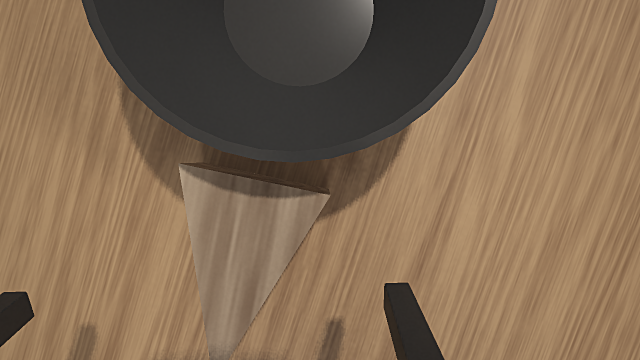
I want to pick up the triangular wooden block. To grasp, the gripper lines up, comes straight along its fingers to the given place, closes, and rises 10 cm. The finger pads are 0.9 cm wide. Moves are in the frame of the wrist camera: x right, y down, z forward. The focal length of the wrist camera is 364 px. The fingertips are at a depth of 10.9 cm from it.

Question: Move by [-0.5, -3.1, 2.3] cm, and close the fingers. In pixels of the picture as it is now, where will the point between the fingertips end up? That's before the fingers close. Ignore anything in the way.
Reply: [213, 192]

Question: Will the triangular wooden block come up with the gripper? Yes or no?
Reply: No
